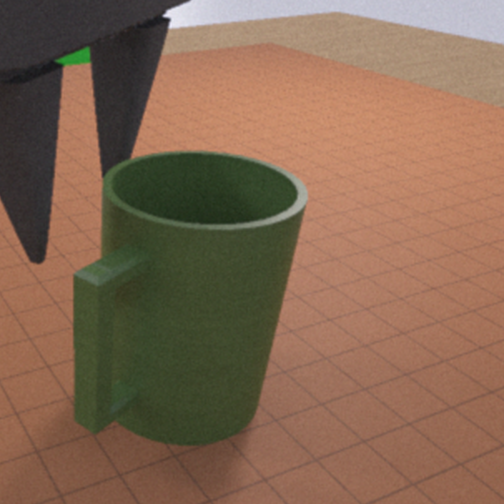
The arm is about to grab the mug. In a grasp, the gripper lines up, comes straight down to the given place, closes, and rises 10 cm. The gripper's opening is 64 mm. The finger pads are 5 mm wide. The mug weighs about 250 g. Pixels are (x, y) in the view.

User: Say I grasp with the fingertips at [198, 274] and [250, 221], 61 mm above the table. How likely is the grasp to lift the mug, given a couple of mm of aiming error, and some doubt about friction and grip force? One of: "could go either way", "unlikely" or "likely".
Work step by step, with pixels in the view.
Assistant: Way in: clear.
The fingers overlap it by 42 mm from their tips.
Width at the pads: 3 mm
Once gripped, the pads press on it head-on.
Weight: about 250 g
Center of mass: [178, 317], 44 mm horizontally from the middle of where it's gripped
The pads can hold that.
Answer: likely
